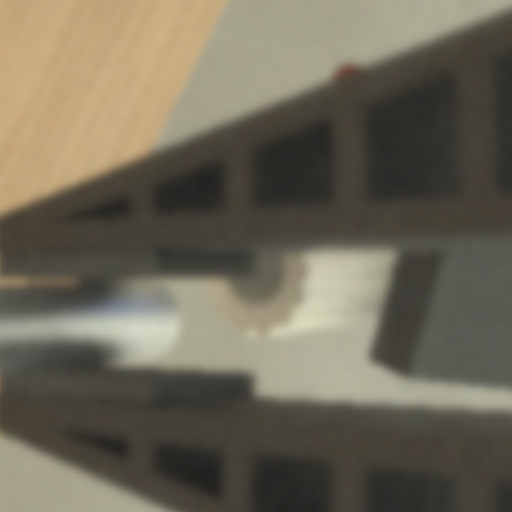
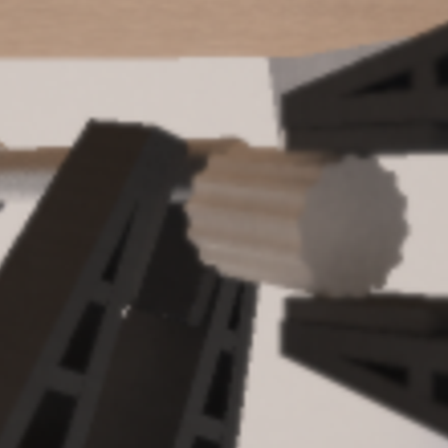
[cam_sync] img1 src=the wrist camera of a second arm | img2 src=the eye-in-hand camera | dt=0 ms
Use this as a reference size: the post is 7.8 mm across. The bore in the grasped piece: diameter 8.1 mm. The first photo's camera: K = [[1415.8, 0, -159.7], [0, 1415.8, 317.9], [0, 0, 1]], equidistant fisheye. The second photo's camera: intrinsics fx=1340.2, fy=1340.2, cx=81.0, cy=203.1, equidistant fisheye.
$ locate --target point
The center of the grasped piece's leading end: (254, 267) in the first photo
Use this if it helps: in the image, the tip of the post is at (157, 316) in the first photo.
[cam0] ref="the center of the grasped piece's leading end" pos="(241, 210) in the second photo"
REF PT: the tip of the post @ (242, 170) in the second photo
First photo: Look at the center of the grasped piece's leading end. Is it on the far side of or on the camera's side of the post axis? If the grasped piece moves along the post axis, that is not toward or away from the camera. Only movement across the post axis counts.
Camera's side
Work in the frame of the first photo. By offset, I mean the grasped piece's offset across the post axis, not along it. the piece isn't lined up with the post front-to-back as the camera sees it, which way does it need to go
back, away from the camera
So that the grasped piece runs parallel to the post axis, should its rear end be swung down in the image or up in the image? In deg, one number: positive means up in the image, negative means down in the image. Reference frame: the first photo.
-2
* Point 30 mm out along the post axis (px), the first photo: (315, 305)
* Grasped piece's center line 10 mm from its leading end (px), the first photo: (313, 262)
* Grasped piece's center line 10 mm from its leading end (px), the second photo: (298, 219)
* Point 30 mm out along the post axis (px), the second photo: (435, 167)
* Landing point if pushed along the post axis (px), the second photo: (196, 210)
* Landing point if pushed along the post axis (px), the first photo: (208, 269)
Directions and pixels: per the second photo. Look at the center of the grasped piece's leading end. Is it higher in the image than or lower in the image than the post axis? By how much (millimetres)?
4.4 mm lower
